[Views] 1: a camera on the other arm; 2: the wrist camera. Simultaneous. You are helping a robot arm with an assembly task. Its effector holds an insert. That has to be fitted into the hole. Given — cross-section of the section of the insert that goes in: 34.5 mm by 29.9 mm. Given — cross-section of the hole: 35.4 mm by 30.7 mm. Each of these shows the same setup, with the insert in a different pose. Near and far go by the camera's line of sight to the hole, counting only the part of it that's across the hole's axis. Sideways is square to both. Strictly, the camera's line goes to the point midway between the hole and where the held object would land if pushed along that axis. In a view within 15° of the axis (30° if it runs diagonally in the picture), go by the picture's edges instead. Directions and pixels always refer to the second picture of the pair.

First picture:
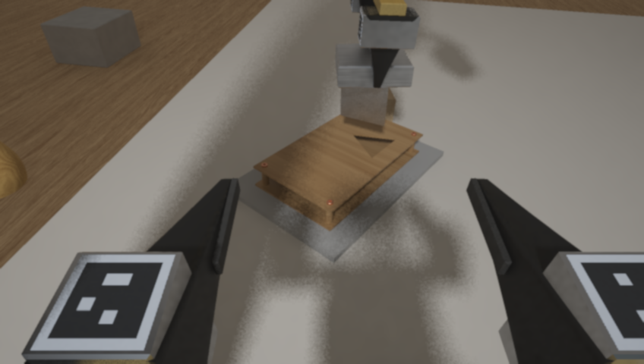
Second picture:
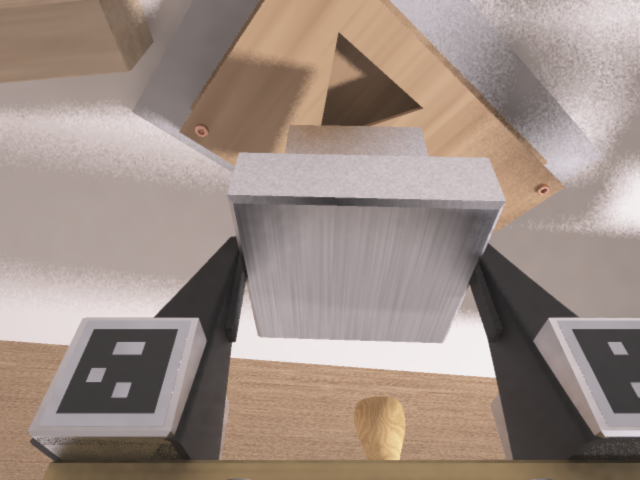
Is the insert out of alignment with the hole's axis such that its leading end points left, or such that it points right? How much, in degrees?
right, 2 deg
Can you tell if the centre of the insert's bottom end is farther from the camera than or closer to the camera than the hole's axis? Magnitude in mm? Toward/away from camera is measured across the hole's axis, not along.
farther, 6.0 mm
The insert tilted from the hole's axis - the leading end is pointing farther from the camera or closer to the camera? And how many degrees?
closer, 2 deg
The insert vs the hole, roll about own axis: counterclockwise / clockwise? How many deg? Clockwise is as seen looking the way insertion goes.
counterclockwise, 40 deg
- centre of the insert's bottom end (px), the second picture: (352, 157)
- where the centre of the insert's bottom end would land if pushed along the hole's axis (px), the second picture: (349, 118)
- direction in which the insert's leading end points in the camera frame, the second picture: [0.04, -0.73, 0.68]

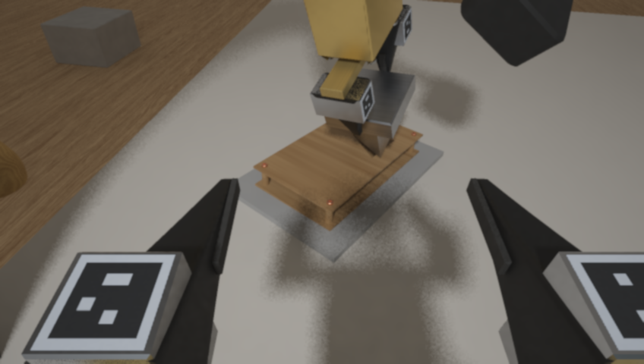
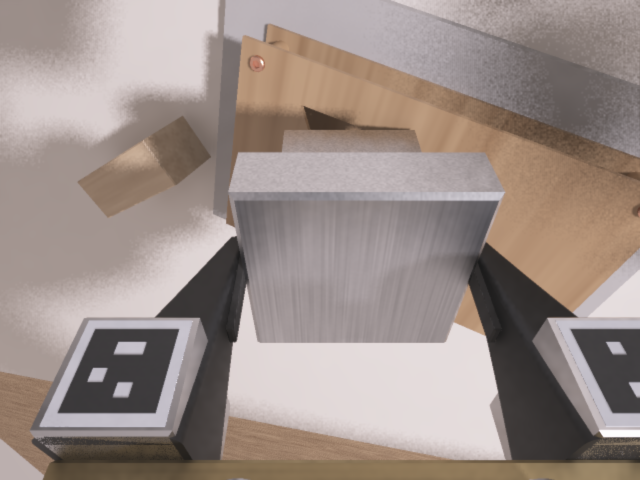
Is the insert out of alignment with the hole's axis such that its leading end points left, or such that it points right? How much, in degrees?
left, 21 deg
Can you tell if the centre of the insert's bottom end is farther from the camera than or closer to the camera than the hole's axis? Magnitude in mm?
closer, 2.5 mm
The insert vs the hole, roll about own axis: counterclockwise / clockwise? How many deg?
counterclockwise, 12 deg
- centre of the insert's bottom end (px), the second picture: (347, 161)
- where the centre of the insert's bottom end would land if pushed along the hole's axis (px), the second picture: (353, 152)
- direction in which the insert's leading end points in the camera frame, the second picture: [0.00, -0.70, 0.71]

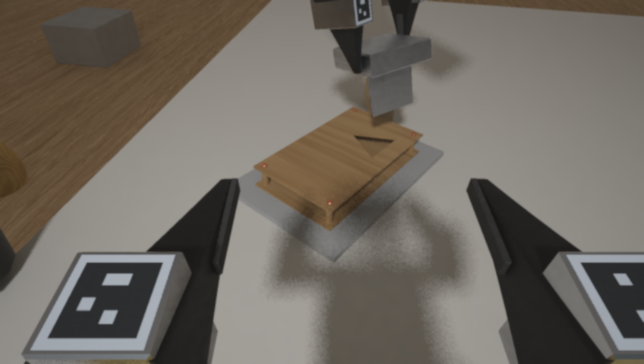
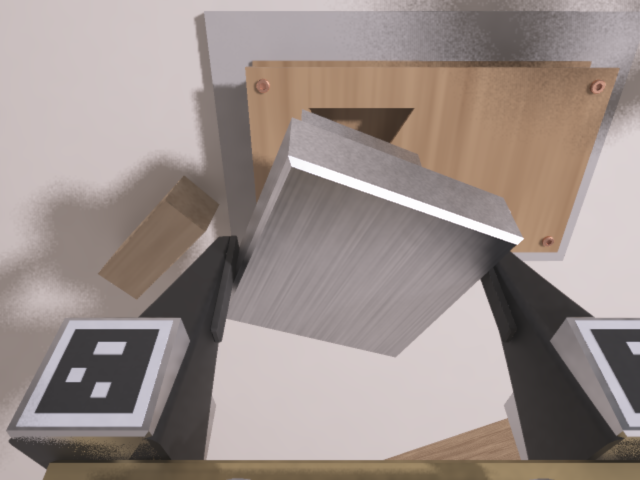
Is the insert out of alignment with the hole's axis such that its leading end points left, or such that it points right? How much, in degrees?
right, 3 deg
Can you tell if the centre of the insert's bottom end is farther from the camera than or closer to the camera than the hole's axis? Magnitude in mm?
closer, 3.2 mm
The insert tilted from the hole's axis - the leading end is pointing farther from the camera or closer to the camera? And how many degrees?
closer, 14 deg
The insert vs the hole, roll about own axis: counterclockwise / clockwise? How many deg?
clockwise, 23 deg
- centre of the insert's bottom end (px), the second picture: (346, 161)
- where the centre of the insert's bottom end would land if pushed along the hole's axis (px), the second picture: (342, 133)
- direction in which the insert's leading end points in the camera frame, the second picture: [0.00, -0.70, 0.71]

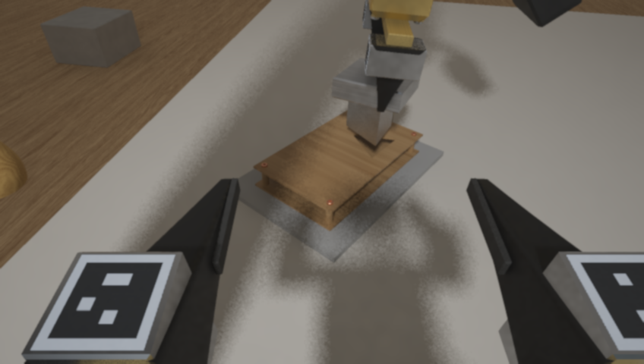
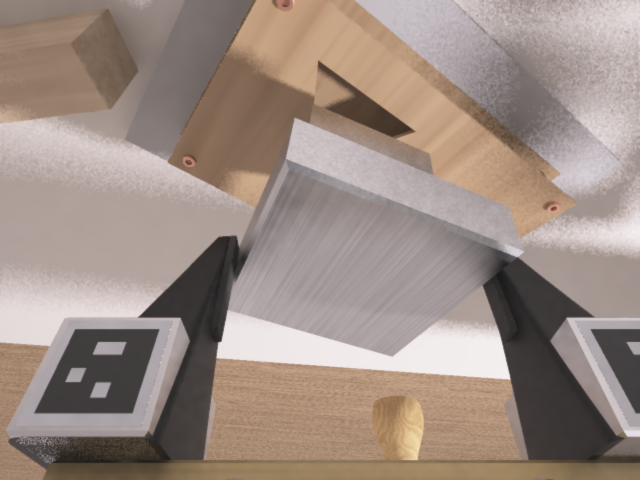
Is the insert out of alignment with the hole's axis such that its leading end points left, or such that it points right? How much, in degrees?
right, 2 deg
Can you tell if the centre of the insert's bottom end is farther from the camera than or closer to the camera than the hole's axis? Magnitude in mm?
farther, 3.7 mm
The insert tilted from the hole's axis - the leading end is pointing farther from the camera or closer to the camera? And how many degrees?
farther, 1 deg
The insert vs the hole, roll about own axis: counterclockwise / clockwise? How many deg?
counterclockwise, 13 deg
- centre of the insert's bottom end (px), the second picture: (356, 157)
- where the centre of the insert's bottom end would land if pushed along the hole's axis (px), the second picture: (355, 134)
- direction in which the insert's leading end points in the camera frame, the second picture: [0.08, -0.73, 0.68]
